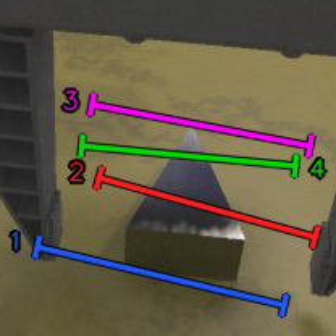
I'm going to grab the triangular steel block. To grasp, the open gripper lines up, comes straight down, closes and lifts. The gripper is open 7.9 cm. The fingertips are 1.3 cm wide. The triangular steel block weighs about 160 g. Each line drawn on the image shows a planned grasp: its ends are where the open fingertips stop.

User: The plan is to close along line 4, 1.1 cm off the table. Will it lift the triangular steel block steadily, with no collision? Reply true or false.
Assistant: true
